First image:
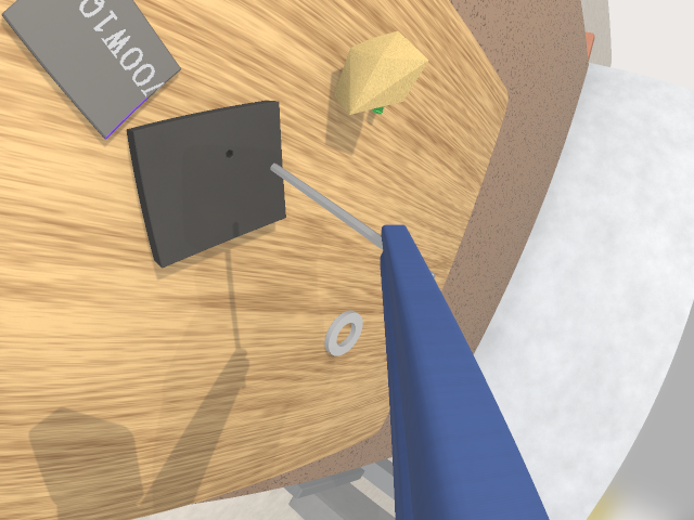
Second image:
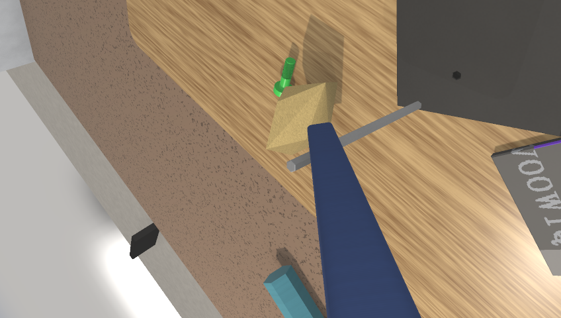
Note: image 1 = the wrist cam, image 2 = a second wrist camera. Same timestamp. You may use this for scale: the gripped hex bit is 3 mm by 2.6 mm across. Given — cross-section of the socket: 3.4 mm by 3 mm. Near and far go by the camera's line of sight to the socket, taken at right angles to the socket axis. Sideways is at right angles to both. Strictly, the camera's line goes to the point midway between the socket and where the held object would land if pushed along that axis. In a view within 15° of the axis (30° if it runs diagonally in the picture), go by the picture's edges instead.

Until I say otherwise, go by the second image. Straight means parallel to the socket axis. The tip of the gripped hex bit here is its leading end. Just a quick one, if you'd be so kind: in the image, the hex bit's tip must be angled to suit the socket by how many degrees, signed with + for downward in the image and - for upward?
-5°
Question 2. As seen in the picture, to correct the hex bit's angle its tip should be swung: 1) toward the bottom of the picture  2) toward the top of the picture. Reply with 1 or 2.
2
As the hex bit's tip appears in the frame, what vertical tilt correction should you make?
Tip tilted up
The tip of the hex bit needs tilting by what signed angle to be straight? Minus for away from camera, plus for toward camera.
+10°
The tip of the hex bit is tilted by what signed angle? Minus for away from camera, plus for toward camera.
-10°
